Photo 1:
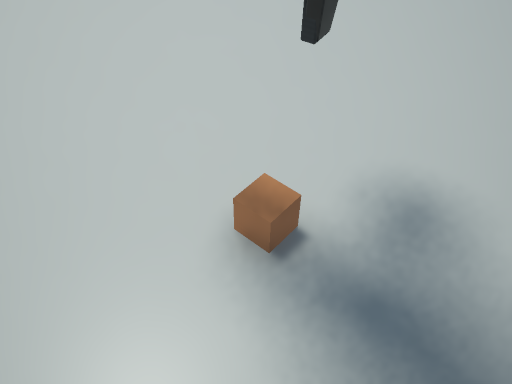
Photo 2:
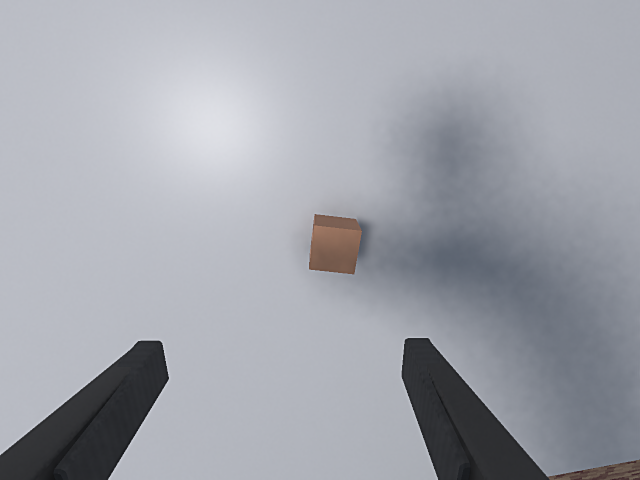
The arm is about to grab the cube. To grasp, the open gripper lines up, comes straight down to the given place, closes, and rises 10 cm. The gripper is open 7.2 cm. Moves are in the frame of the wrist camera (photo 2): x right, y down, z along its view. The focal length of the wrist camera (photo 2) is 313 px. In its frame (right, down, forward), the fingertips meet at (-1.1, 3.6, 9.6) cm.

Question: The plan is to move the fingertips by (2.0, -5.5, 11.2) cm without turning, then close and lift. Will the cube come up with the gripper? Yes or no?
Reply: No

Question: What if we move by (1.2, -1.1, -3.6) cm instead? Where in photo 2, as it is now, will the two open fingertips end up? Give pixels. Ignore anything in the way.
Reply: (137, 376) and (514, 372)

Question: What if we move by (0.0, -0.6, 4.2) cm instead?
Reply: (213, 310) and (377, 309)

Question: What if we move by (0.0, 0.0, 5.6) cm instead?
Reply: (223, 315) and (372, 314)
